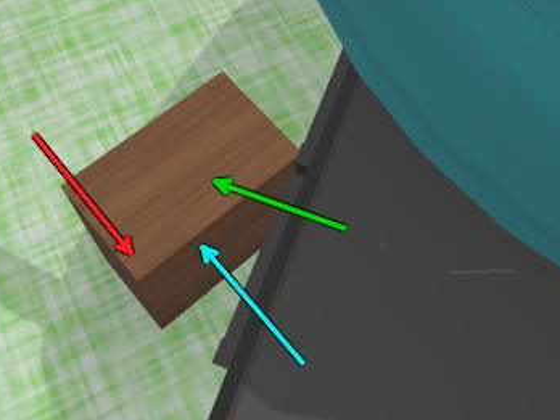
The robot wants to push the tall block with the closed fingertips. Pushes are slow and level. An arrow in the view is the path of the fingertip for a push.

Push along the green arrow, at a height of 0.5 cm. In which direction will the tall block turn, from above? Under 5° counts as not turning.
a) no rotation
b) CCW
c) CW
b

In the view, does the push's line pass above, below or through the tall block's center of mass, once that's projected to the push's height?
Above it

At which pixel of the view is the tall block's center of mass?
[189, 214]

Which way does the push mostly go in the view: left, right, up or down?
left

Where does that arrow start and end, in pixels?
From [344, 228] to [216, 181]
